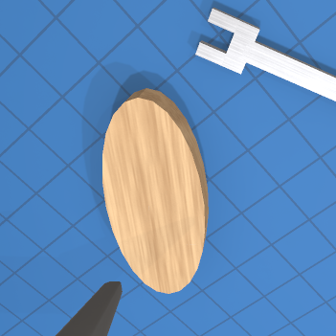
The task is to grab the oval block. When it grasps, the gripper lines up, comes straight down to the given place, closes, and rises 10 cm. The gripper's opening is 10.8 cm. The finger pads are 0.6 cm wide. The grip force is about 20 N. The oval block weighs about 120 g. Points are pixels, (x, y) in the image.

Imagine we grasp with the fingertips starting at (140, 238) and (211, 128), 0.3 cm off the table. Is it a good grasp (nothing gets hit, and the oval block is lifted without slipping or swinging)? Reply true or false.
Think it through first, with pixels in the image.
Way in: a finger hits the oval block at (131, 252).
Answer: false
